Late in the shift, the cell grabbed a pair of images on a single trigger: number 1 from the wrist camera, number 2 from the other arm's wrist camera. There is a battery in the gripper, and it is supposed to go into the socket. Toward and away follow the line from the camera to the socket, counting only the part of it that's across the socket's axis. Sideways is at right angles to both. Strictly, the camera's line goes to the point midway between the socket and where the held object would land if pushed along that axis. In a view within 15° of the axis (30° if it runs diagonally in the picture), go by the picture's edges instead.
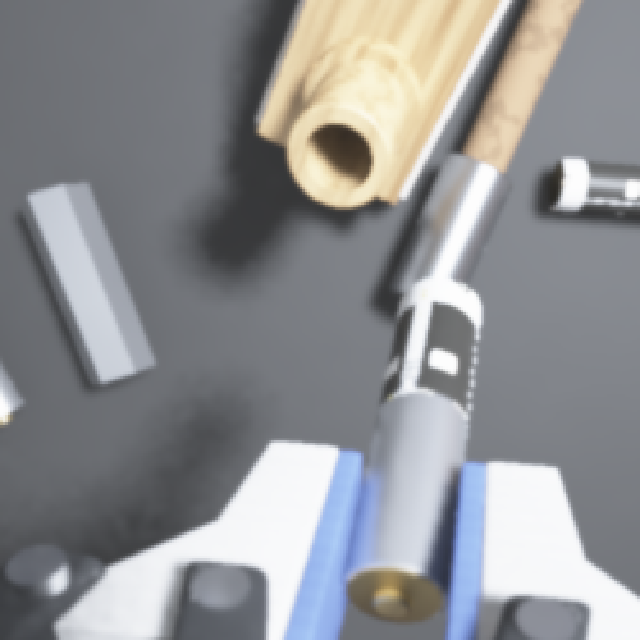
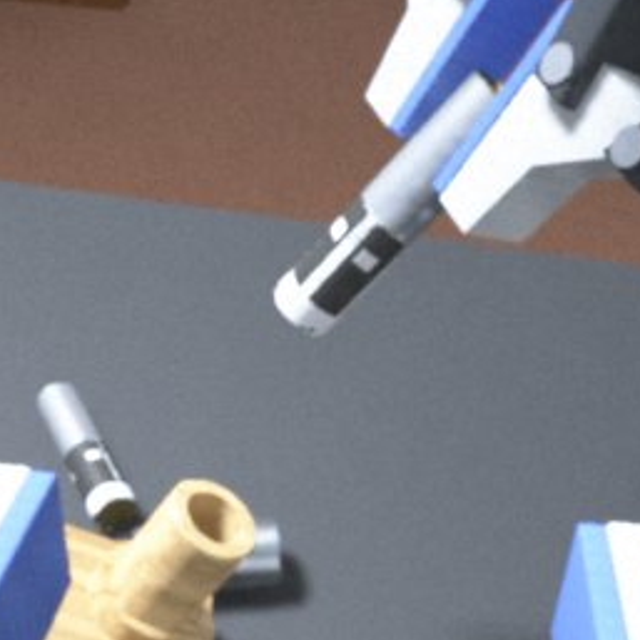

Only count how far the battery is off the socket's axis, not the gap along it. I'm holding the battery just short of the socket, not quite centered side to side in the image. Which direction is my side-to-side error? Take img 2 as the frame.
Leftward.
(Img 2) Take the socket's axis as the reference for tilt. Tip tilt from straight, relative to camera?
5° toward the camera.
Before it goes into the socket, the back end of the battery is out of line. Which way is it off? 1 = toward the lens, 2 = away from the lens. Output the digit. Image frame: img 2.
2
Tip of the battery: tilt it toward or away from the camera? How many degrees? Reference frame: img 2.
Away, 5°
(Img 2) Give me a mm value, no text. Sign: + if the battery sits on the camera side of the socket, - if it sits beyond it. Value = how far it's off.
-16.7
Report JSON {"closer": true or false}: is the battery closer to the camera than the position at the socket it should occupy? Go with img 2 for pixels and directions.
{"closer": false}
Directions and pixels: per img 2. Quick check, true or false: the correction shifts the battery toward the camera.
True
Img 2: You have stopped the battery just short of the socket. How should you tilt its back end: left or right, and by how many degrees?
Left, 5°
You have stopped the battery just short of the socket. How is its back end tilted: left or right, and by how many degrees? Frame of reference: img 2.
Right, 5°
